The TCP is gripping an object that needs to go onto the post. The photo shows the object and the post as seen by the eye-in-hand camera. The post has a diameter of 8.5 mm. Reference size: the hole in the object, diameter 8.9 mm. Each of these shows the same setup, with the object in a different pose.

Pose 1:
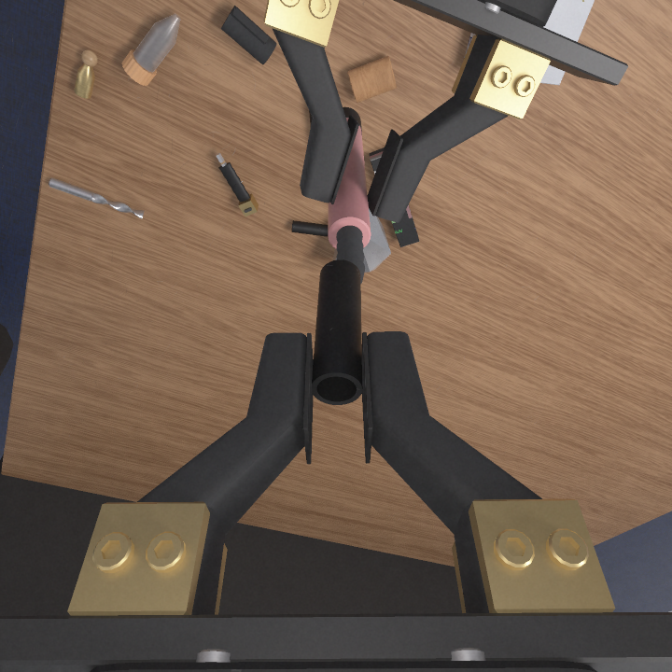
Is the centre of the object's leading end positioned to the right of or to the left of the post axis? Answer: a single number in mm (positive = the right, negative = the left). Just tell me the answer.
-3
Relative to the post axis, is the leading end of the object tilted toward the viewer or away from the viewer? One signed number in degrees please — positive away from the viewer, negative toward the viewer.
2

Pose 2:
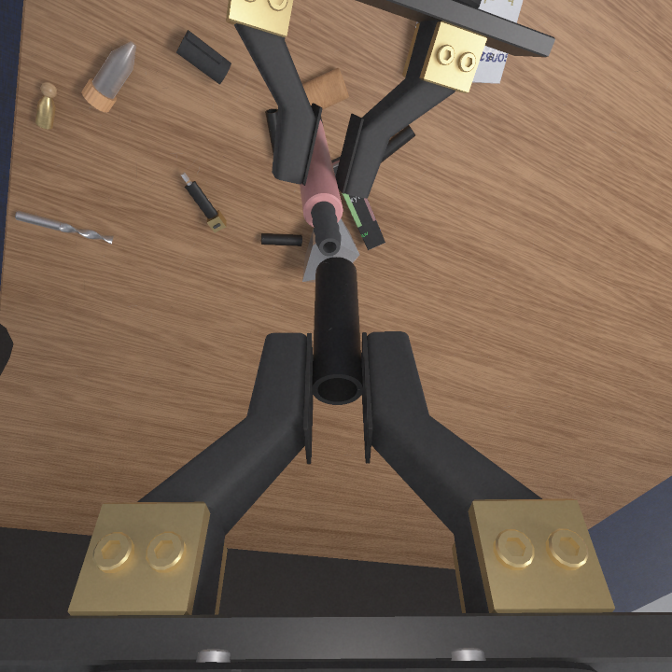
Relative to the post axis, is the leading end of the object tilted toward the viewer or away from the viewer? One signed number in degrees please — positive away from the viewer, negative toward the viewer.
-2

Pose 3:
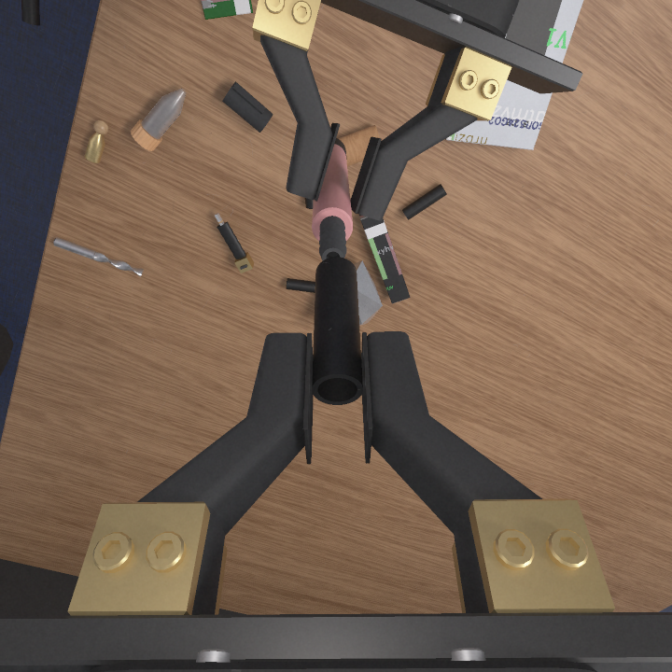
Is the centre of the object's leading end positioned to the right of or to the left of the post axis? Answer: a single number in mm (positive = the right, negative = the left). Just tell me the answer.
1
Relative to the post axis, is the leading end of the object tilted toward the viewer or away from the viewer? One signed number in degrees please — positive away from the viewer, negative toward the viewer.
-10

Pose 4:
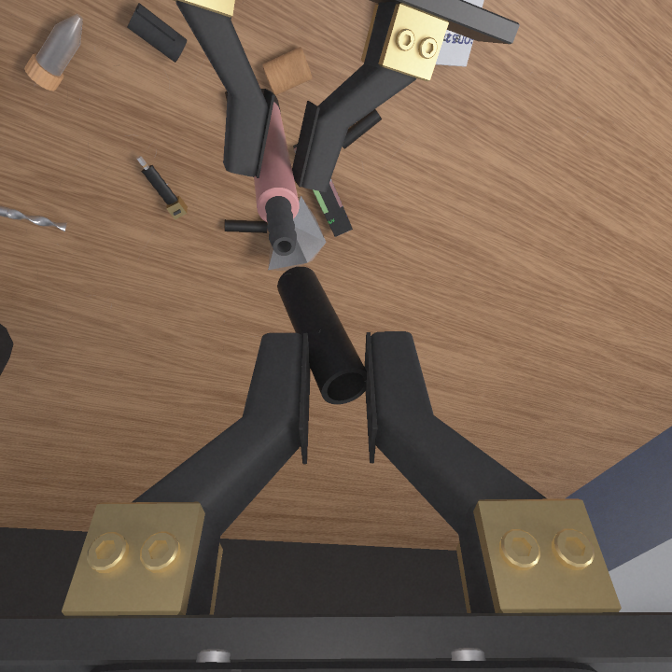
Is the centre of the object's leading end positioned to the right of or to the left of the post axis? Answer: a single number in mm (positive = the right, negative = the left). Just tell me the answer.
2
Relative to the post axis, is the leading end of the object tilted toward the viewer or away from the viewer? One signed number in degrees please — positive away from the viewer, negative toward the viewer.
3

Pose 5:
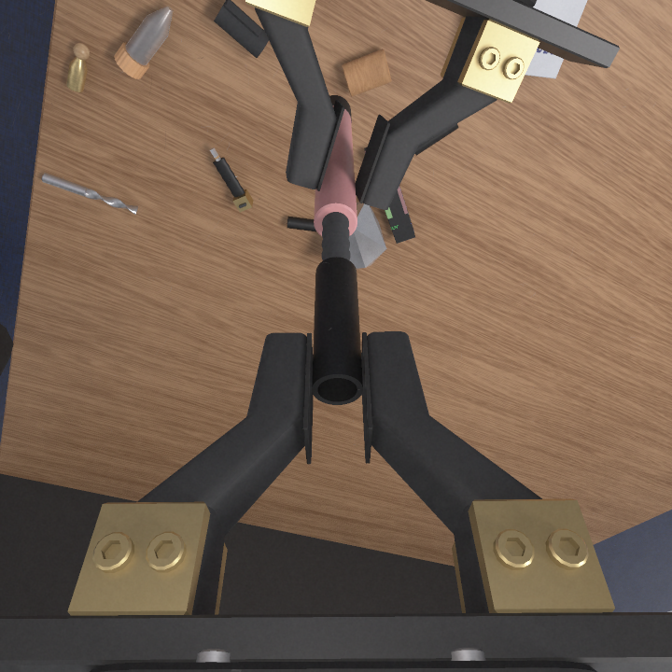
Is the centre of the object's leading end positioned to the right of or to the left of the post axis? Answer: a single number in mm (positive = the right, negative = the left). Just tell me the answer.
0
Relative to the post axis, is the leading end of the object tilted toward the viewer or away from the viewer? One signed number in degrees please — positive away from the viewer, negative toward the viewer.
0
